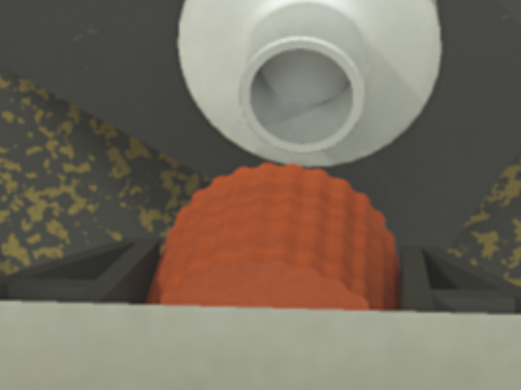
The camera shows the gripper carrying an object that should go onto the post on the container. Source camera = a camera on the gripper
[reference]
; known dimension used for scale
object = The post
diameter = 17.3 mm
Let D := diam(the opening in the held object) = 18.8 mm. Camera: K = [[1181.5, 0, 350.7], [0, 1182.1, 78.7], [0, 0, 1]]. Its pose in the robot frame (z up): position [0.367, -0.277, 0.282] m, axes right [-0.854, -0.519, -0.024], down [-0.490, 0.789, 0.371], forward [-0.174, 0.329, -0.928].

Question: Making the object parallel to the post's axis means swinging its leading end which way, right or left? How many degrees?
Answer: 0 deg

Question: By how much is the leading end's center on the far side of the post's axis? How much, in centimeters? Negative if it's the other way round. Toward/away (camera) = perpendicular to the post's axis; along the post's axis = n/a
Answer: 0.22

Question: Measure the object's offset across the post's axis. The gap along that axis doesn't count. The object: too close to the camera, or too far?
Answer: Too far

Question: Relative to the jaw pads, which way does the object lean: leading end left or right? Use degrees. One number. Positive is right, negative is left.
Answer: 0

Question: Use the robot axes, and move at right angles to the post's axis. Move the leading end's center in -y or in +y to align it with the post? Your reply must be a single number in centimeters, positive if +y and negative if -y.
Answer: -0.18

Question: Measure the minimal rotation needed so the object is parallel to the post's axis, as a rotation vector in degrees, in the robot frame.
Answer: [0, 0, 0]

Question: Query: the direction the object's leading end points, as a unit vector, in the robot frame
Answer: [0.00, 0.00, -1.00]

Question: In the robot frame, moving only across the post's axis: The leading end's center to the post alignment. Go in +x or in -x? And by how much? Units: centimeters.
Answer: +x, 0.17 cm

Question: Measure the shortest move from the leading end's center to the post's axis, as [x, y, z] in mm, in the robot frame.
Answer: [1.7, -1.8, 0.0]
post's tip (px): (301,97)
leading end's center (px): (281,268)
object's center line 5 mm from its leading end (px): (278,294)
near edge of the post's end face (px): (310,38)
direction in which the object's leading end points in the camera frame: [0.02, -0.37, 0.93]
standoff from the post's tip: 4.11 cm
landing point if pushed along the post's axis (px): (305,113)
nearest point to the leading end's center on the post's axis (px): (276,249)
